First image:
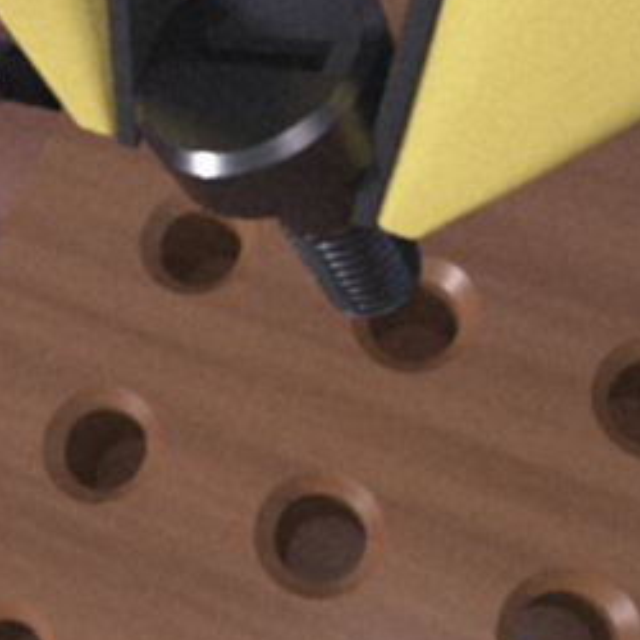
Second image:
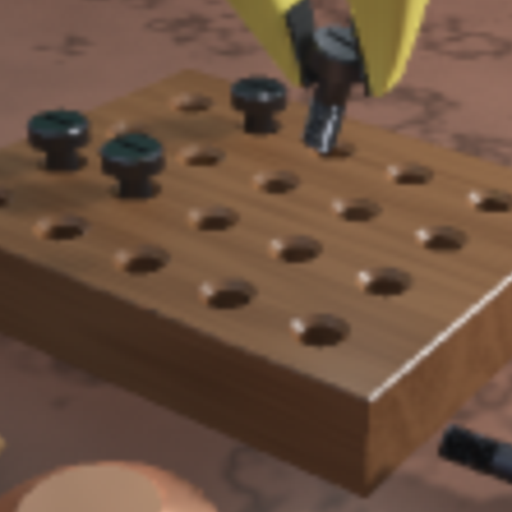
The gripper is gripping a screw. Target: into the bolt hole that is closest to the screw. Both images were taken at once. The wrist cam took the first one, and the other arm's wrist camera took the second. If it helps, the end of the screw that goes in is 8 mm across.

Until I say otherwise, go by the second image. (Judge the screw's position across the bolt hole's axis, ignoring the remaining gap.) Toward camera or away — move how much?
6 mm toward the camera.
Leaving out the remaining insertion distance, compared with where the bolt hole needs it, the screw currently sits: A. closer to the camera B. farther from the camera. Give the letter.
B
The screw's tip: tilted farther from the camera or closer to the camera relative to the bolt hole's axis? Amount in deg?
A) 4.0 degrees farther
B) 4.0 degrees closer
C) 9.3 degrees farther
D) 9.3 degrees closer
C
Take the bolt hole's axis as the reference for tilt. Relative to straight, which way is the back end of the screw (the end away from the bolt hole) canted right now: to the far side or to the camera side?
Camera side
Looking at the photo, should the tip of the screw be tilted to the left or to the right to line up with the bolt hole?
To the right.
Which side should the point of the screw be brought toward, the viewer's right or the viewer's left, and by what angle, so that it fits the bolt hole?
The viewer's right, 12.6°
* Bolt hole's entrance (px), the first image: (414, 313)
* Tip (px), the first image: (374, 274)
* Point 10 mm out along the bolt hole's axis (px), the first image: (416, 271)
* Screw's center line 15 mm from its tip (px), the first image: (310, 163)
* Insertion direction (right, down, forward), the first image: [0.20, 0.25, 0.95]
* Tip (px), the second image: (318, 142)
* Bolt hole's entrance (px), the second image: (296, 248)
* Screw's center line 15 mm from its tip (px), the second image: (333, 86)
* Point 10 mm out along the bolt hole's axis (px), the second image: (295, 210)
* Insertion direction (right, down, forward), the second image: [-0.06, 0.85, 0.52]
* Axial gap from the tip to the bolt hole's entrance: 24 mm
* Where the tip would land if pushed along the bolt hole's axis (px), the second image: (317, 237)
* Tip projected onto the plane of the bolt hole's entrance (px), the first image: (379, 376)
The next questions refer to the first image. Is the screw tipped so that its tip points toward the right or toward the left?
Its tip points toward the right.
